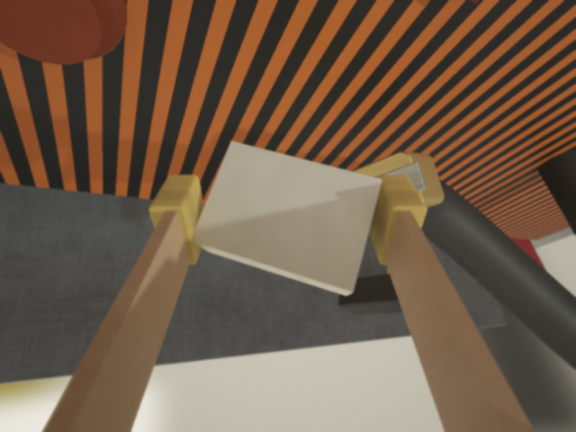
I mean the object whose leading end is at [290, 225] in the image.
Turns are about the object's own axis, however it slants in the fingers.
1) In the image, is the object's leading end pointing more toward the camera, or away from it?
away
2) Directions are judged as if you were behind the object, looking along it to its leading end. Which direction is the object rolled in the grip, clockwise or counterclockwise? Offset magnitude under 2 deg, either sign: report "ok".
clockwise
